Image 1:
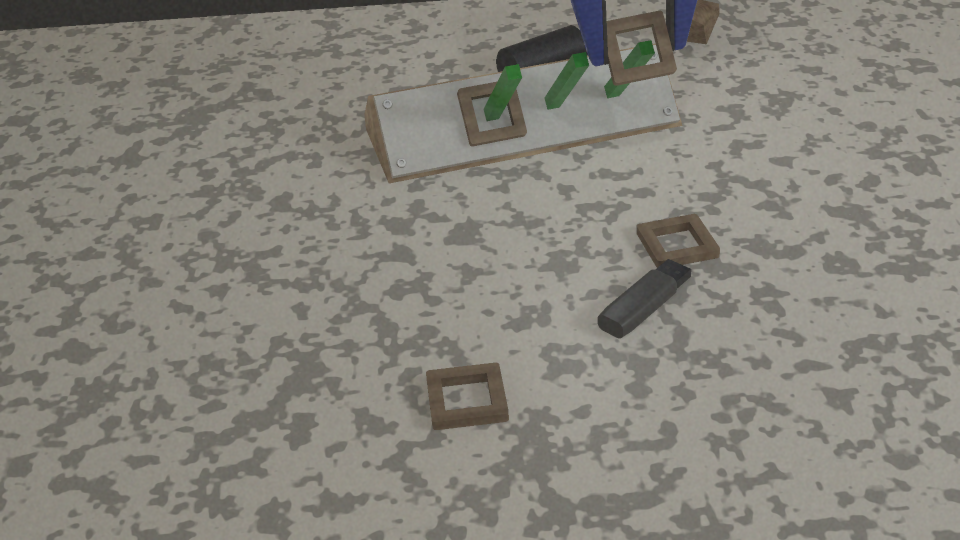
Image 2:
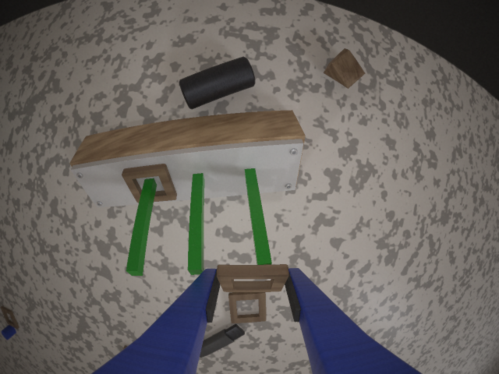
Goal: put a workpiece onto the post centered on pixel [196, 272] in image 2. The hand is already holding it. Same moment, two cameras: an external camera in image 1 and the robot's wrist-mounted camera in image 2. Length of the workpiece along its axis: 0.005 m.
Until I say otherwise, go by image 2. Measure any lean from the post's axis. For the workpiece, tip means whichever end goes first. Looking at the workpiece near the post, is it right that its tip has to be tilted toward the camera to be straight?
No
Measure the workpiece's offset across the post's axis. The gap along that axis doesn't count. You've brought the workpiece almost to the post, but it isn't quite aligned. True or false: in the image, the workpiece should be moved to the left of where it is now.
True
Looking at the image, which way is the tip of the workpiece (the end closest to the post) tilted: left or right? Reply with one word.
right
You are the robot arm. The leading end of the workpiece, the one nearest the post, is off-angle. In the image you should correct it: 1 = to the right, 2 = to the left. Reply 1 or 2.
2
